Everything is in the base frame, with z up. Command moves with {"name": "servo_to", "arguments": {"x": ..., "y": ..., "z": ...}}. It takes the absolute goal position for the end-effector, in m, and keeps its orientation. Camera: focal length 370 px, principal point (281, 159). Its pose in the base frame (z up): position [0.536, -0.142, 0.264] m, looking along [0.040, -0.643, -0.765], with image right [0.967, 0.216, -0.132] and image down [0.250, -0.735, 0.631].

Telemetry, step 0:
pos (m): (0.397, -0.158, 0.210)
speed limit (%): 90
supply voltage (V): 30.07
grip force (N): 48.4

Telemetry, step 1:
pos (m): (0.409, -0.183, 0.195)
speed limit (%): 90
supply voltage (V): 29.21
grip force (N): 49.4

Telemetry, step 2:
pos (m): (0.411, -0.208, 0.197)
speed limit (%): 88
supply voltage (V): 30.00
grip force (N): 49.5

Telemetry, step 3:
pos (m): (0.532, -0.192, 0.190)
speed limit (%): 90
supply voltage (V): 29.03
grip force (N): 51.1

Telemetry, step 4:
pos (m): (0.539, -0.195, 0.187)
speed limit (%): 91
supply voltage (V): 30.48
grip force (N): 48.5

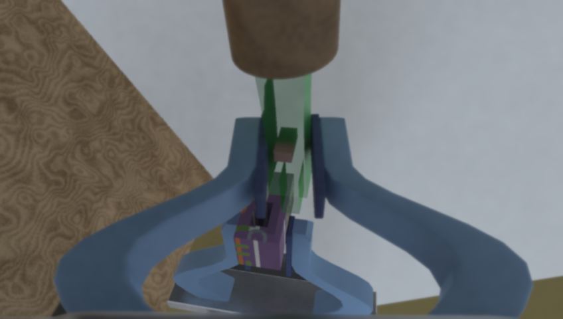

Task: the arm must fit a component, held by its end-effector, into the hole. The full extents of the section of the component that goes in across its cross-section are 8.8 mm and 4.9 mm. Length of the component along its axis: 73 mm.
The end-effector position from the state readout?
(0.539, -0.195, 0.187)
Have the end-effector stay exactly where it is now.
{"name": "servo_to", "arguments": {"x": 0.539, "y": -0.195, "z": 0.187}}
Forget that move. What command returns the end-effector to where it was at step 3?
{"name": "servo_to", "arguments": {"x": 0.532, "y": -0.192, "z": 0.190}}
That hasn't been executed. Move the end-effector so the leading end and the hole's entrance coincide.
{"name": "servo_to", "arguments": {"x": 0.531, "y": -0.203, "z": 0.187}}
